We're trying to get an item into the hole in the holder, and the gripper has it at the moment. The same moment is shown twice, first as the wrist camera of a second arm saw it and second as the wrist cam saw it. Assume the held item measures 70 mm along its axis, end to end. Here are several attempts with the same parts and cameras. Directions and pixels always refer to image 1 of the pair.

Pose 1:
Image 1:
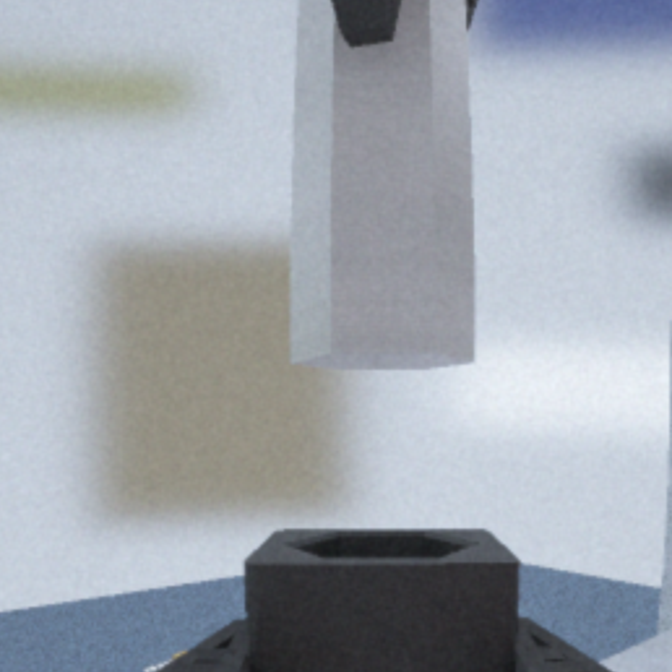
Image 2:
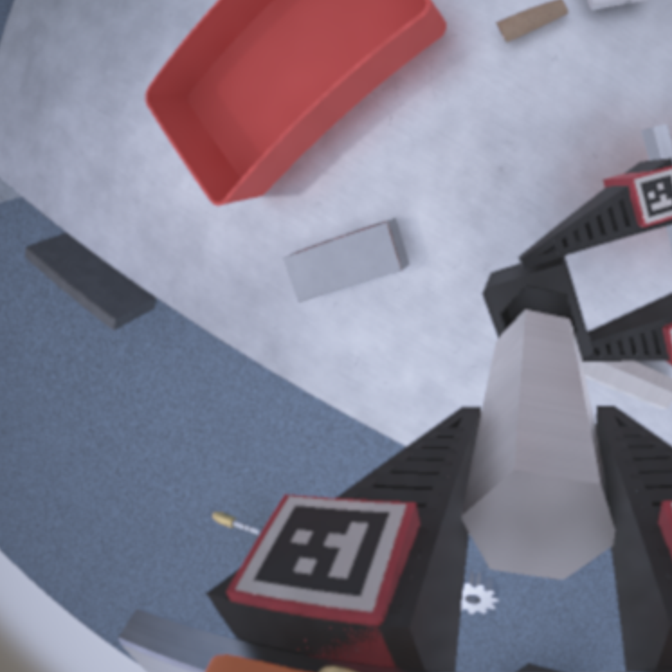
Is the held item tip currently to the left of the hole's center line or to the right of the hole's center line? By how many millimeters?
0.3 mm right
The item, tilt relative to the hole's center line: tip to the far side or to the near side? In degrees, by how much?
0.1 degrees to the far side
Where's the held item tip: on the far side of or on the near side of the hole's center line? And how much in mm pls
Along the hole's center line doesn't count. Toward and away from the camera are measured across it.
0.2 mm to the near side

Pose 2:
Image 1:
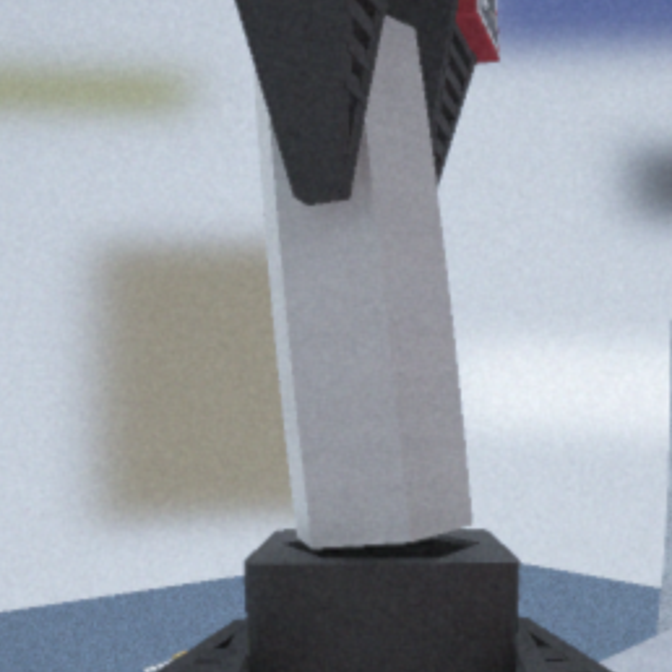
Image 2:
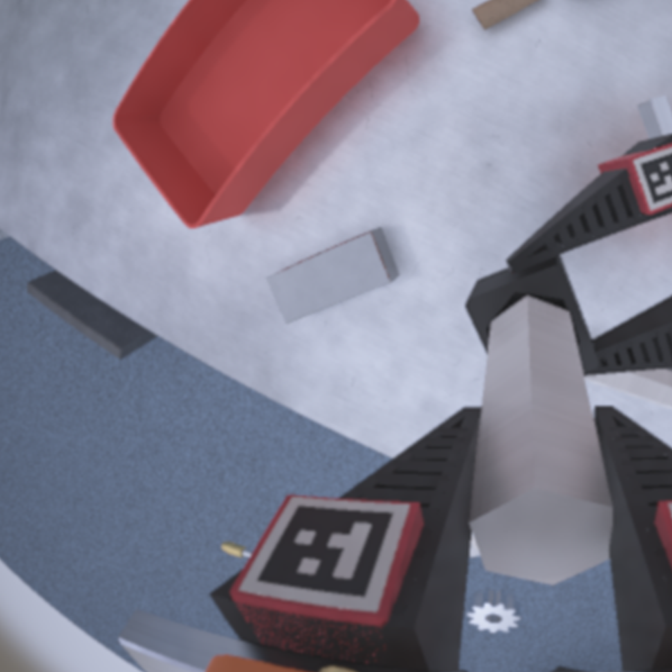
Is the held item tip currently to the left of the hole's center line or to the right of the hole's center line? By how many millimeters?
0.1 mm right
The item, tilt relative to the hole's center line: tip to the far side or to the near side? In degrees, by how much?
0.2 degrees to the near side
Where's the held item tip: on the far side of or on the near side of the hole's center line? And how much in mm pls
0.0 mm

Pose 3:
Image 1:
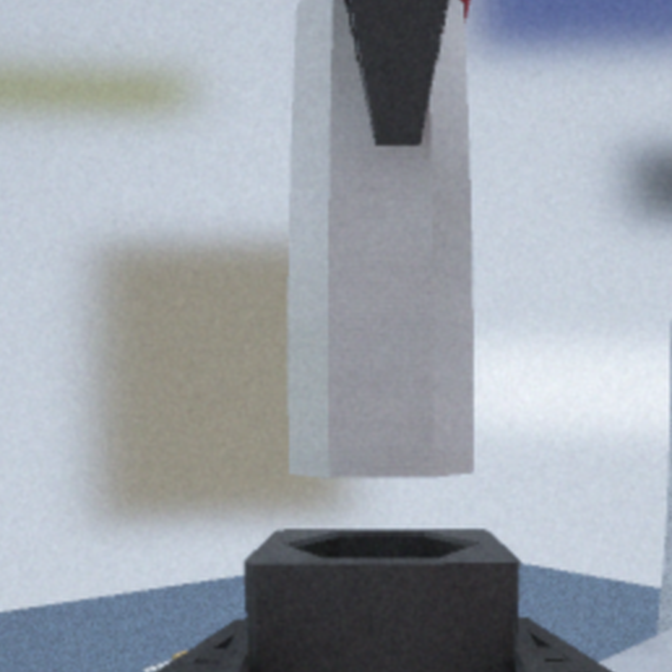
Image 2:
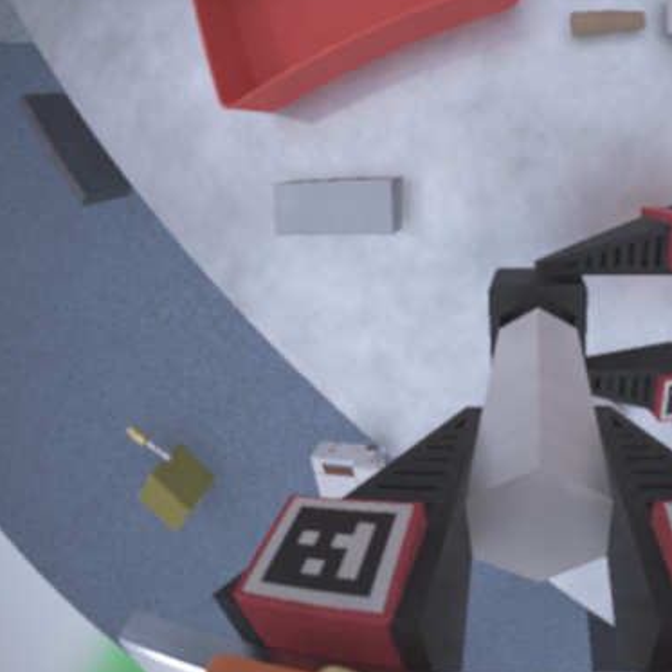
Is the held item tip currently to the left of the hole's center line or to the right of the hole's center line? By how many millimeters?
0.0 mm
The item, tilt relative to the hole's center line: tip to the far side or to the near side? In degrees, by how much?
0.0 degrees
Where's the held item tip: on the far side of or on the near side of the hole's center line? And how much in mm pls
0.0 mm

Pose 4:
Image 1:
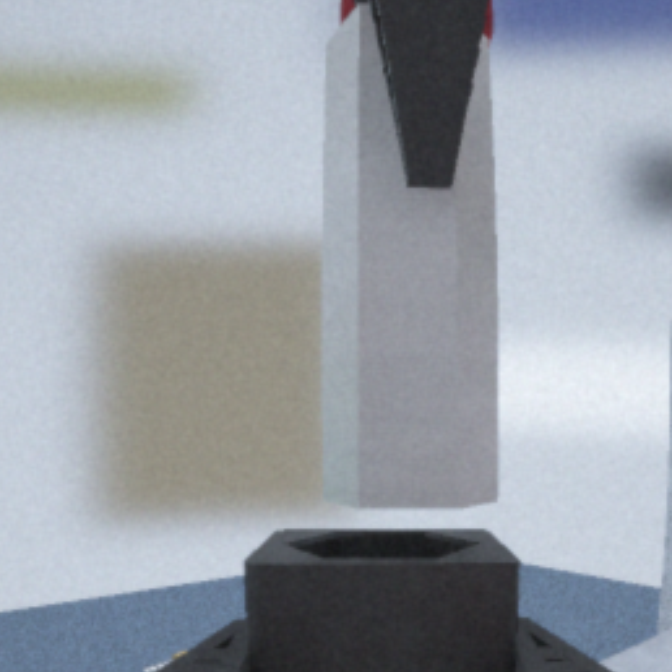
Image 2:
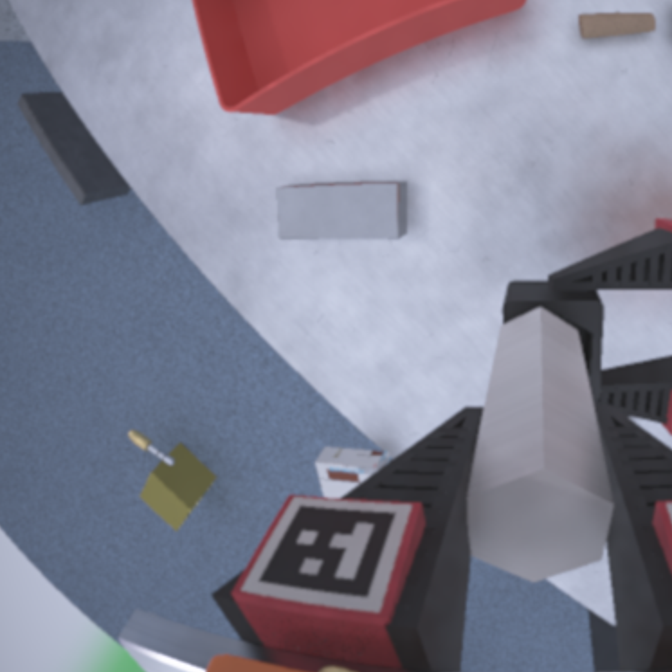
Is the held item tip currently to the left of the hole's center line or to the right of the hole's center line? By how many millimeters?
3.9 mm right
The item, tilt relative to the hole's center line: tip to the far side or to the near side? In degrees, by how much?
0.0 degrees
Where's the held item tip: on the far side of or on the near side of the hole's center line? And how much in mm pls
4.5 mm to the far side

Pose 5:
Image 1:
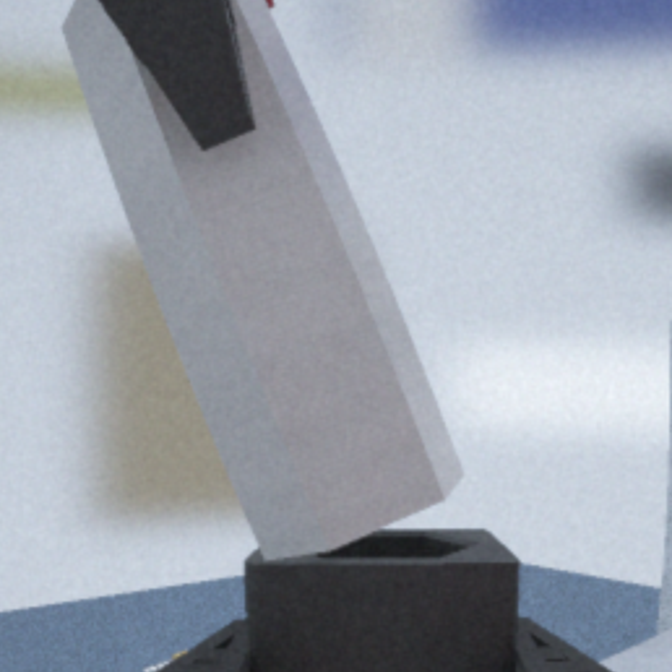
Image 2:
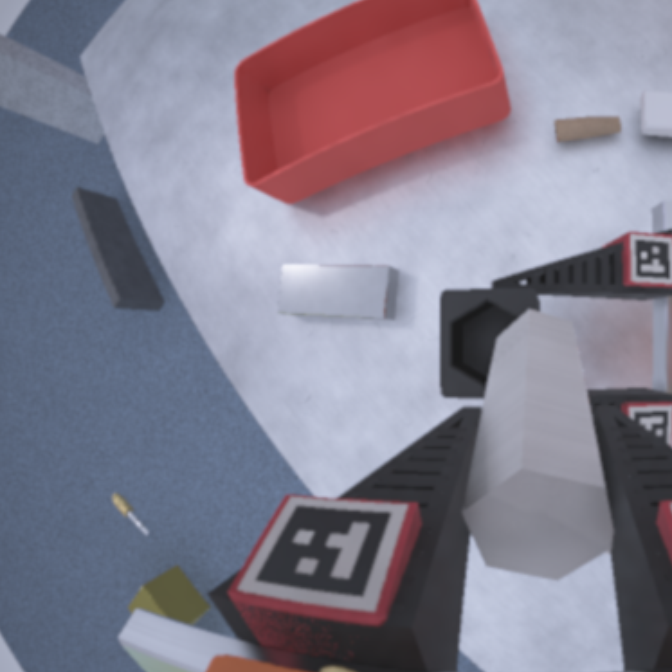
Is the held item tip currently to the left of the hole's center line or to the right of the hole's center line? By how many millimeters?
1.7 mm left
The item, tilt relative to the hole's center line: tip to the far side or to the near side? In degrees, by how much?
2.4 degrees to the far side
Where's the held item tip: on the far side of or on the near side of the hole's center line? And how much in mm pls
15.2 mm to the near side

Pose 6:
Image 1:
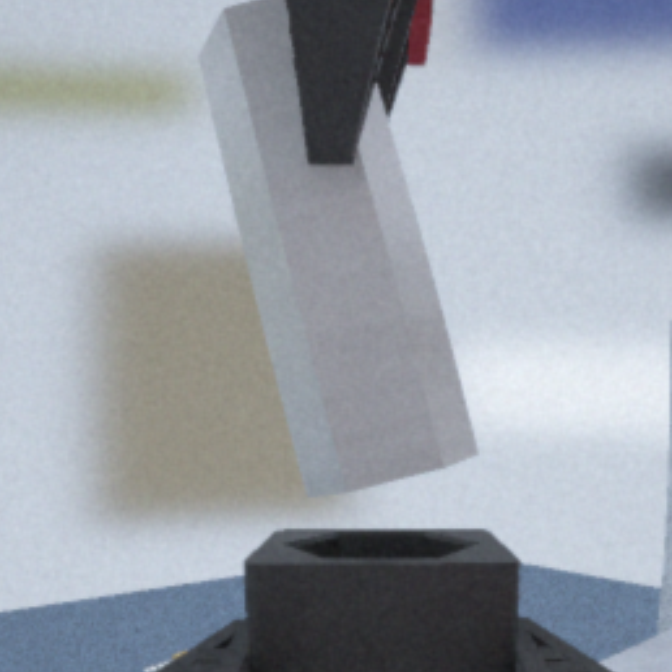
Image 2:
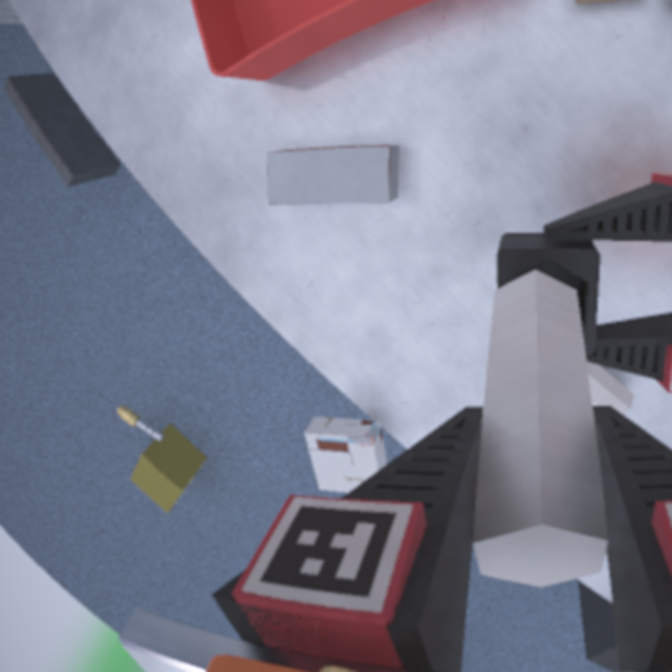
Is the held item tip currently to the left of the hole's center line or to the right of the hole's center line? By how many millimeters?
1.6 mm right
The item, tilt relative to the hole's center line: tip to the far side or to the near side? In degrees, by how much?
0.0 degrees
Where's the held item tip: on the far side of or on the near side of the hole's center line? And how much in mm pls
3.7 mm to the far side
